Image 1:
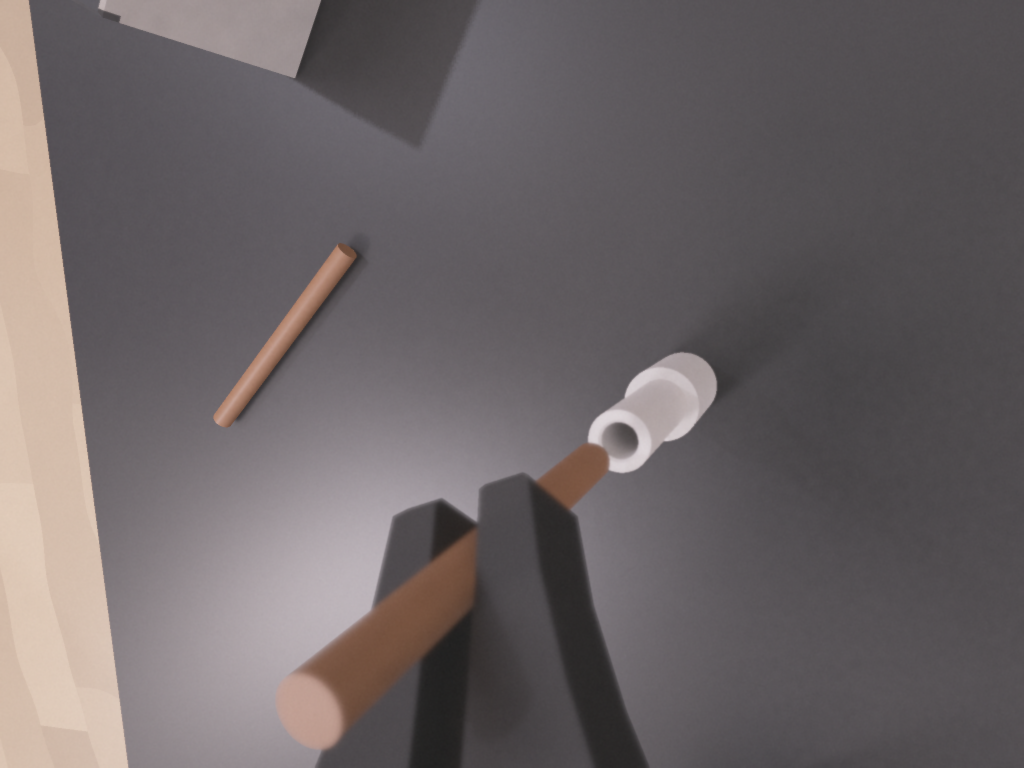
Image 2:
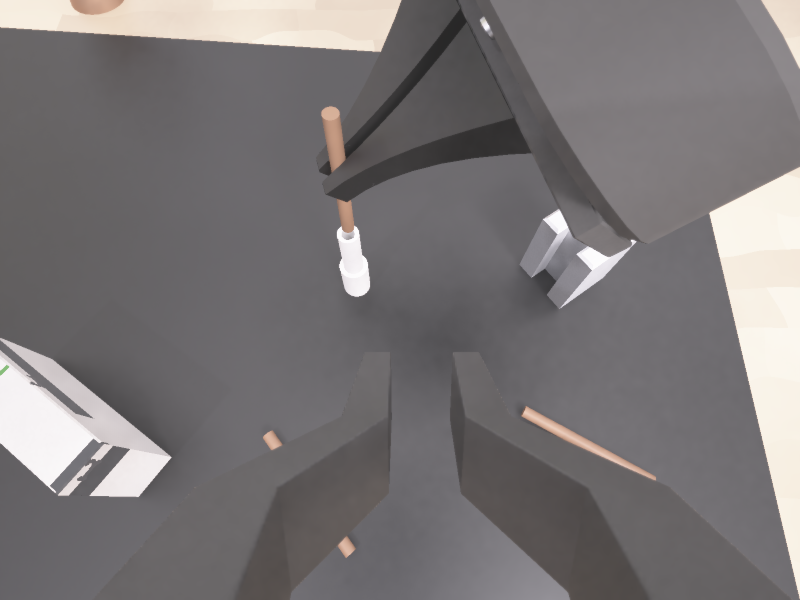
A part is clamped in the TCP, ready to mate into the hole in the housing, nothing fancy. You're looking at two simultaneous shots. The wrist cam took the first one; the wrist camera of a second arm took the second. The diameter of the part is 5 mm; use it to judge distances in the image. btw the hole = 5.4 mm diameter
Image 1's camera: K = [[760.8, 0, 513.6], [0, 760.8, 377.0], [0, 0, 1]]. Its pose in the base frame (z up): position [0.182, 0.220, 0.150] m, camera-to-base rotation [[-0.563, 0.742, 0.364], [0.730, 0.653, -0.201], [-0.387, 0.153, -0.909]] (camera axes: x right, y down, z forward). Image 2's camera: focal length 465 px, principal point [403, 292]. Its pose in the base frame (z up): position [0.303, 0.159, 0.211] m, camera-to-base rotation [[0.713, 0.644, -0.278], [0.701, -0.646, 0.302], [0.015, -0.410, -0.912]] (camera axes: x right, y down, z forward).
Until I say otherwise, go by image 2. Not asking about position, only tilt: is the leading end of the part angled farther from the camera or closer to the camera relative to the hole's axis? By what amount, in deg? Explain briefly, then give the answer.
Leading end at [348, 227]
50 mm back along its center line: [333, 136]
If it were straight, that would be at [331, 135]
The difference has a component of 1.4 px closer to the camera
At about 2.65 px/mm, that's 1.4 / 2.65 = 0.5 mm
Its tail end leans asin(0.5 / 50) = 1° that way, so its leading end points farther from the camera
So: 1° farther
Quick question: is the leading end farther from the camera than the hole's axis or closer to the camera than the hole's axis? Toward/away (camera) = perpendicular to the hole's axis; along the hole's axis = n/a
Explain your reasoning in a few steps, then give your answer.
Image 2: leading end at [348, 227], hole at [348, 233]
Image 1: leading end at [591, 460], hole at [619, 441]
Let g be the gap along the axis, d the offset away from image 2's camera, and s the offset to the right in image 2
s ≈ 0.5 mm
In image 2 it looks 2.4 mm out along the axis: 0.53 g + 0.85 d = 2.4
In image 1 it looks 4.4 mm out along the axis: 0.35 g - 0.84 d + 0.42 s = 4.4
Solving: g = 7.5 mm, d = -1.9 mm
So: Closer
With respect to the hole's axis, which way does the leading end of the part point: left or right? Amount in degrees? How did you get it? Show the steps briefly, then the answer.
Leading end at [348, 227]
50 mm back along its center line: [333, 136]
If it were straight, that would be at [331, 135]
The difference has a component of 1.8 px right
At about 3.45 px/mm, that's 1.8 / 3.45 = 0.5 mm
Its tail end leans asin(0.5 / 50) = 1° that way, so its leading end points left
So: 1° left
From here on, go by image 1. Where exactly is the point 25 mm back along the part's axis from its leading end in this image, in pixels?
[518, 525]
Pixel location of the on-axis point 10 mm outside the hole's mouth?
[598, 459]
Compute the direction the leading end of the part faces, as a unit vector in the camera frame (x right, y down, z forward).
[0.39, -0.17, 0.90]
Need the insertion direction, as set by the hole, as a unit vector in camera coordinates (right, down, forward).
[0.39, -0.15, 0.91]
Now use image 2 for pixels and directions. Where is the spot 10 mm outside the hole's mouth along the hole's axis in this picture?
[345, 220]
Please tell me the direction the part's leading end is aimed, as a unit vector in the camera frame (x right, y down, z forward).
[-0.03, 0.40, 0.91]
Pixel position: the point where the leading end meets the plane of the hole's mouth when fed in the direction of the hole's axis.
[349, 237]
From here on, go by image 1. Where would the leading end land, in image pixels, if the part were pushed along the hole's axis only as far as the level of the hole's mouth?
[607, 447]
